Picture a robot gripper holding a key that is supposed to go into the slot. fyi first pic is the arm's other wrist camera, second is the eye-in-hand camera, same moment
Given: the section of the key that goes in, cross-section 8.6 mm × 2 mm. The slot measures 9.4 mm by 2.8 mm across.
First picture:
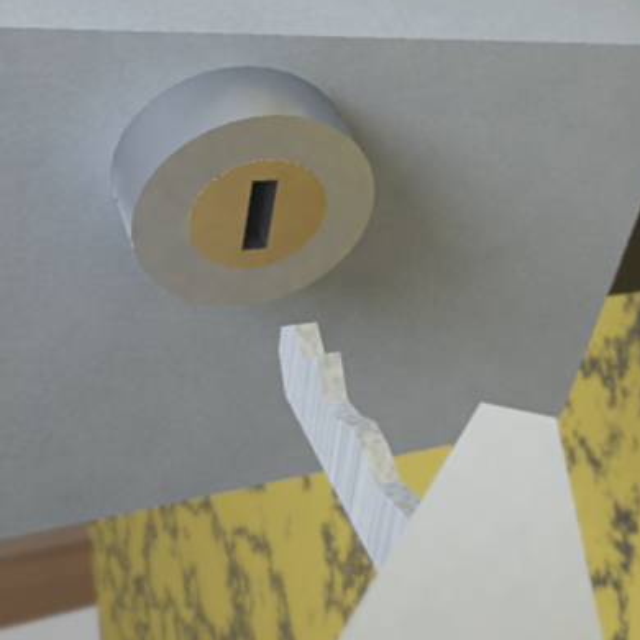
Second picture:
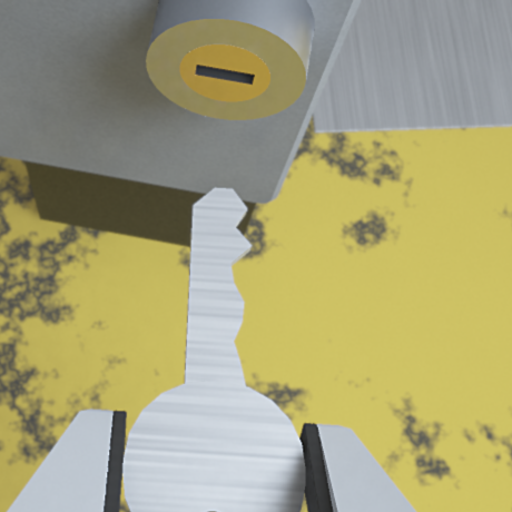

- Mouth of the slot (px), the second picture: (224, 74)
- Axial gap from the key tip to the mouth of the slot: 2.2 cm
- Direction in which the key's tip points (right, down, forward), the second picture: [0.06, -0.96, 0.28]
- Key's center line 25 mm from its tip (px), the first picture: (394, 520)

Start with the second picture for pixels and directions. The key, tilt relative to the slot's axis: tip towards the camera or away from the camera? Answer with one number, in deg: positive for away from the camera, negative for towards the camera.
0
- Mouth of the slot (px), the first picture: (259, 215)

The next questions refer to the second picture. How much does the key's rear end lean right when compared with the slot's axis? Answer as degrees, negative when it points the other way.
8
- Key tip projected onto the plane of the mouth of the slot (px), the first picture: (225, 195)

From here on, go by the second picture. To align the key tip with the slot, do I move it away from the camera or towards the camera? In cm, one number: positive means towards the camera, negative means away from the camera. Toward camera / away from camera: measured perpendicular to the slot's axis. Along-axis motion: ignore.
-0.4

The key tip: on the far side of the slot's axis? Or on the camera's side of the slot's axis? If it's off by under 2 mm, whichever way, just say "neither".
Camera's side
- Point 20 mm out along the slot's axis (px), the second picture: (203, 186)

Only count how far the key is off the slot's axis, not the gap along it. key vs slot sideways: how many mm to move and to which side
3 mm, left

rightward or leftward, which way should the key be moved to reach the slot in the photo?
leftward
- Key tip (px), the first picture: (291, 337)
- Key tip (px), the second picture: (222, 191)
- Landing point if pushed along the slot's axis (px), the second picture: (246, 62)
